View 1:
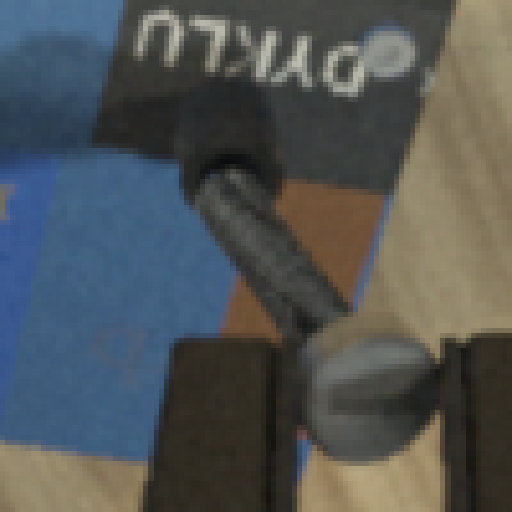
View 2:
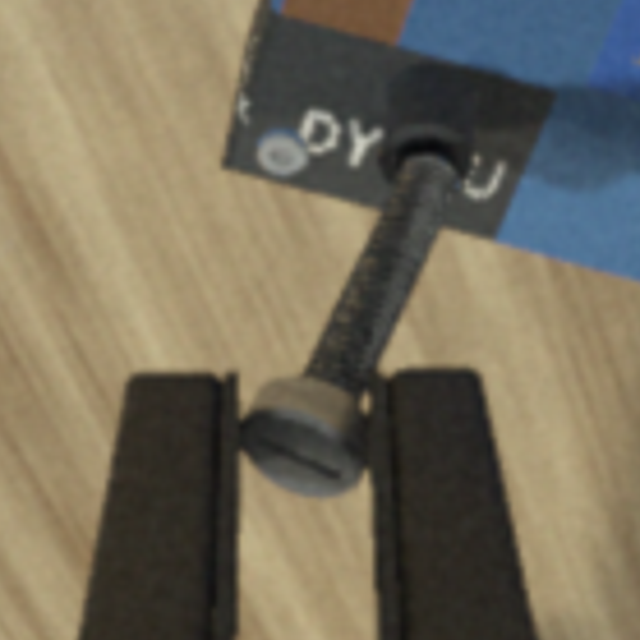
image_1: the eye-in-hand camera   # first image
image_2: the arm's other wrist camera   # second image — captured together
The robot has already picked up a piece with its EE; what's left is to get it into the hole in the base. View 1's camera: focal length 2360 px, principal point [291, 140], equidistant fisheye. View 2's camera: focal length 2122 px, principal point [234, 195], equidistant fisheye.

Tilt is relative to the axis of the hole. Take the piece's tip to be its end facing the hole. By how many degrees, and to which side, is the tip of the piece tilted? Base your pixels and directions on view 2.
15° to the right
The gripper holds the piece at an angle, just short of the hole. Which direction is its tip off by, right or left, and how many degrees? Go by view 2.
Right, 15 degrees
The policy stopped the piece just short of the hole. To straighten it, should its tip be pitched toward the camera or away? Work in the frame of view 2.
Its tip should be pitched away from the camera.
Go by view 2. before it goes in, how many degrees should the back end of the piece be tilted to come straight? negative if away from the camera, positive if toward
+7°
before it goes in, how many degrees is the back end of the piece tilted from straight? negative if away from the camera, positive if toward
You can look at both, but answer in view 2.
-7°
